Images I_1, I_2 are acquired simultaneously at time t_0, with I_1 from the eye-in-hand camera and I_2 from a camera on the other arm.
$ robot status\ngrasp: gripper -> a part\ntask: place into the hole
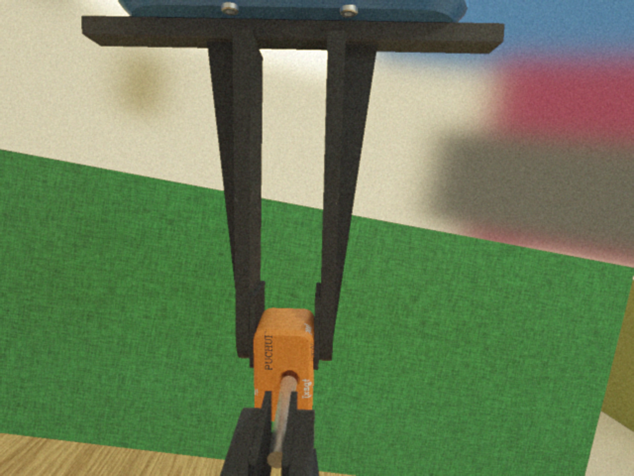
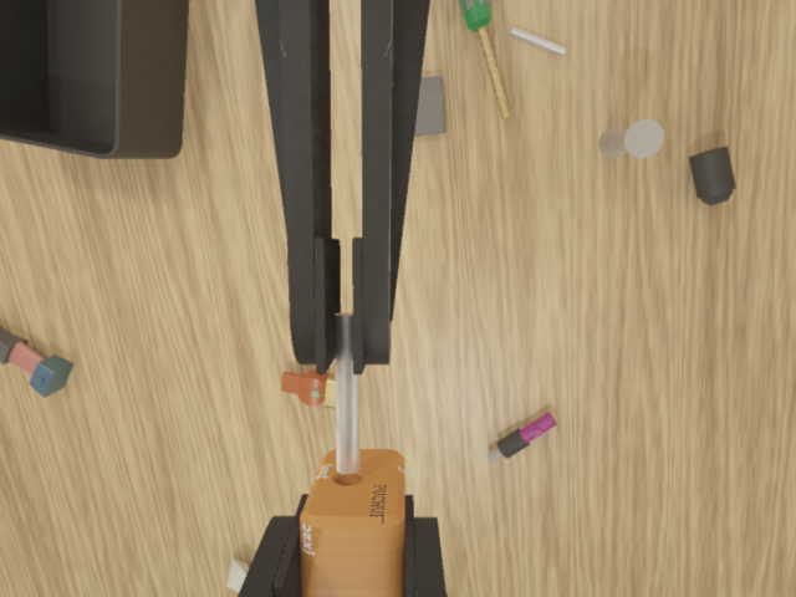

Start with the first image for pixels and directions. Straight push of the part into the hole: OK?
Yes. It's lined up and straight, so slide it straight in.

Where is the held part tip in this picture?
(289, 382)

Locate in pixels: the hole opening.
(289, 379)

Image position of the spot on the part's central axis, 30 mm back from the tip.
(278, 455)

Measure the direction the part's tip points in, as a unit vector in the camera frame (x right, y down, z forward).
[0.02, -0.23, 0.97]

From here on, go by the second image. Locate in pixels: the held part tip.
(348, 468)

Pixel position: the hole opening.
(348, 478)

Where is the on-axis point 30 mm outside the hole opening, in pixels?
(347, 330)

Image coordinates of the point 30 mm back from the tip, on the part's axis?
(347, 320)

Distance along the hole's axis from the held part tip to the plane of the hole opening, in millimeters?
2 mm

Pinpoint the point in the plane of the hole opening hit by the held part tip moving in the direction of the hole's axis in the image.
(348, 478)

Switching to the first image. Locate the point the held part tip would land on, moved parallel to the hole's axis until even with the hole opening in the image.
(289, 379)

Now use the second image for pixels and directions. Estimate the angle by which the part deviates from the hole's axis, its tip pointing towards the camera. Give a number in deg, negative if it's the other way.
0
